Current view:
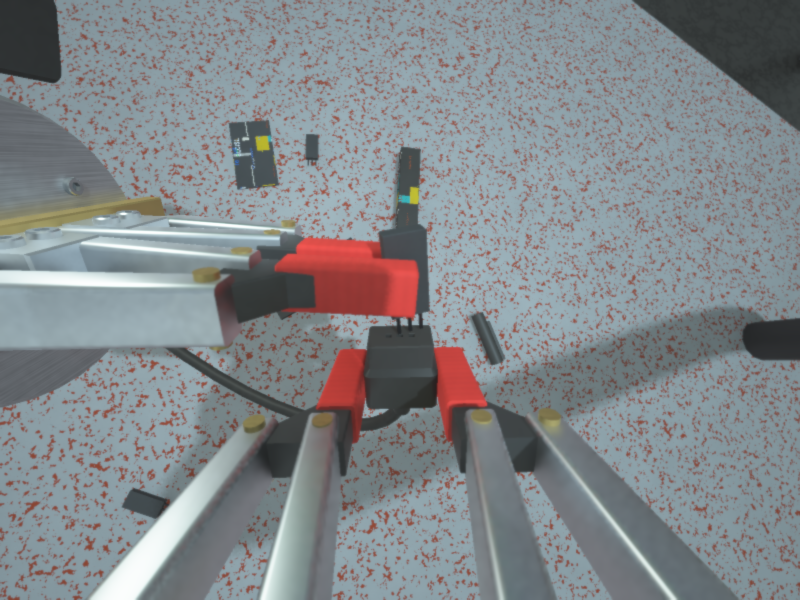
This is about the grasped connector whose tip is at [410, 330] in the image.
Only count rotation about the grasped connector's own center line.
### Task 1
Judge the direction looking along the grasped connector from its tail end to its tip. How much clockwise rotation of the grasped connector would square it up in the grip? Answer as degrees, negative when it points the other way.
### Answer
15
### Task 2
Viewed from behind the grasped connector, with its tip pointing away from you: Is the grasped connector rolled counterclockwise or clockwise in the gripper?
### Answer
counterclockwise
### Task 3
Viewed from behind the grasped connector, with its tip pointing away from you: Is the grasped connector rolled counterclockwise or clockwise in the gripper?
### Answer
counterclockwise
